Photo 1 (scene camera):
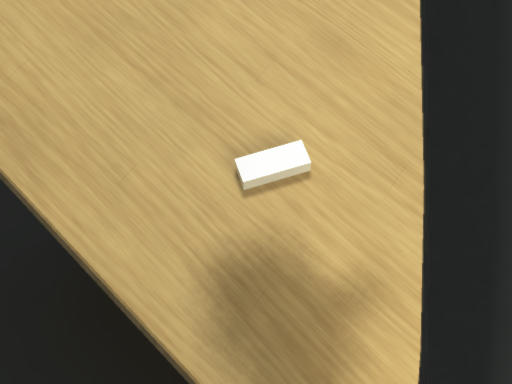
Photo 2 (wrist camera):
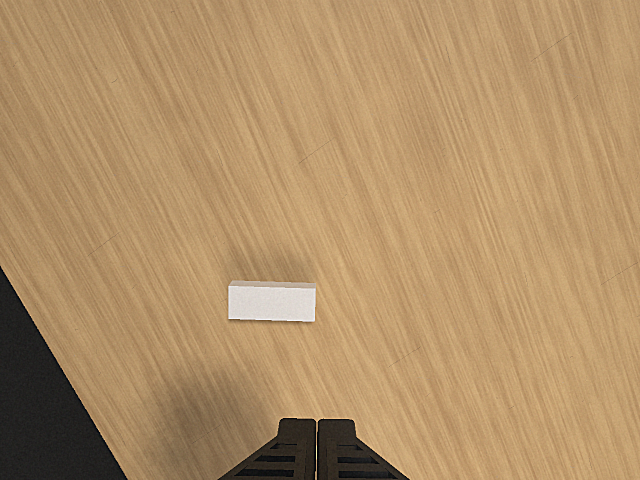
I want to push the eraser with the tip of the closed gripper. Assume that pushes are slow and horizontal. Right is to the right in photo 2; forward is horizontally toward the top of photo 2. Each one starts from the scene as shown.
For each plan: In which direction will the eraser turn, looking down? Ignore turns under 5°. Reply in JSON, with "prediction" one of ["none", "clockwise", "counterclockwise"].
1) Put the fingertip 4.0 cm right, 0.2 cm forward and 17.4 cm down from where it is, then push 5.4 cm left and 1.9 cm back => {"prediction": "none"}
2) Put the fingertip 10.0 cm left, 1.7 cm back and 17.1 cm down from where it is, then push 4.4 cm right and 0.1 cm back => {"prediction": "none"}
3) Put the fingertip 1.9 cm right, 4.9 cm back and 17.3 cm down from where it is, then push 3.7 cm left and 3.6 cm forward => {"prediction": "counterclockwise"}
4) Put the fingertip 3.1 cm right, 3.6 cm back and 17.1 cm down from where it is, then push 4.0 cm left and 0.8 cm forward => {"prediction": "none"}
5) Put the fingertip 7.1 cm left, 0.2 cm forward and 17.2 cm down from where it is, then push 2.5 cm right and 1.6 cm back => {"prediction": "counterclockwise"}
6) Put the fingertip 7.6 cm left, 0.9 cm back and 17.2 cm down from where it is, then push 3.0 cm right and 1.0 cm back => {"prediction": "none"}
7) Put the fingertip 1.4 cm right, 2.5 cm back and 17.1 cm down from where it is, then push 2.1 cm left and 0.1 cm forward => {"prediction": "none"}
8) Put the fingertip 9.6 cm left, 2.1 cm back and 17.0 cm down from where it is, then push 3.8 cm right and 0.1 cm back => {"prediction": "none"}
